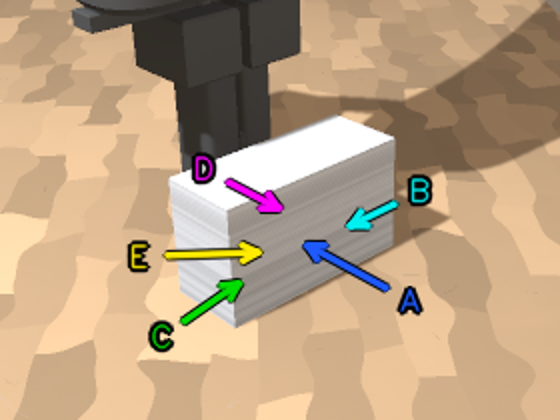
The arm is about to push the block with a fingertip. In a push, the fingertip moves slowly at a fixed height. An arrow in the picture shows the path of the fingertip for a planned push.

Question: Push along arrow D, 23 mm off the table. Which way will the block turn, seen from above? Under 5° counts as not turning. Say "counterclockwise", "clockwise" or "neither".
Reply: neither

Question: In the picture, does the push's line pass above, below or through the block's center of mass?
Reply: Through it

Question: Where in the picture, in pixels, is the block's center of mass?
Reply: (288, 214)

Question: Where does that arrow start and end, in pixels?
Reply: From (228, 182) to (278, 208)
